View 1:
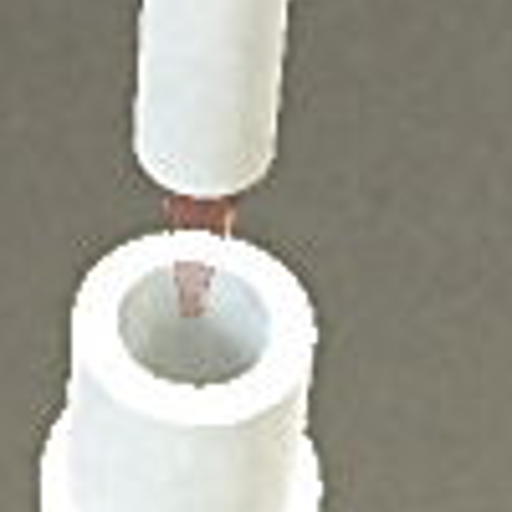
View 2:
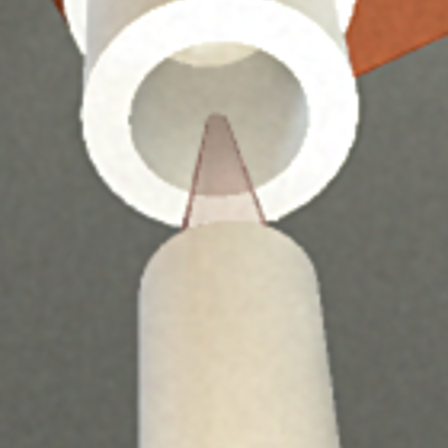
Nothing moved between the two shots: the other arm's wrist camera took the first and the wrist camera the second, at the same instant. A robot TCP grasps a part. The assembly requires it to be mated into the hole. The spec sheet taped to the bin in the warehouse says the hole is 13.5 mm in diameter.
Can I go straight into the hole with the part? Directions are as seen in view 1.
Yes. It's lined up and straight, so slide it straight in.
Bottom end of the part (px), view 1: [191, 311]
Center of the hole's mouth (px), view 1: [194, 323]
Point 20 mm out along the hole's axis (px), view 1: [207, 166]
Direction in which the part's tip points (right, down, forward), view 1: [-0.01, 0.78, 0.63]
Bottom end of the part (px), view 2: [217, 122]
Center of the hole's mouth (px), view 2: [219, 120]
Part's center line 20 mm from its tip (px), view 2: [227, 281]
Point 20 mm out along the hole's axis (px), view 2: [232, 277]
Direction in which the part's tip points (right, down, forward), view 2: [0.03, -0.57, 0.82]
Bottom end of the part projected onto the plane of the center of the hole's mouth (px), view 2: [216, 115]
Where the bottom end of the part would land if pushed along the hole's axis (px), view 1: [190, 319]
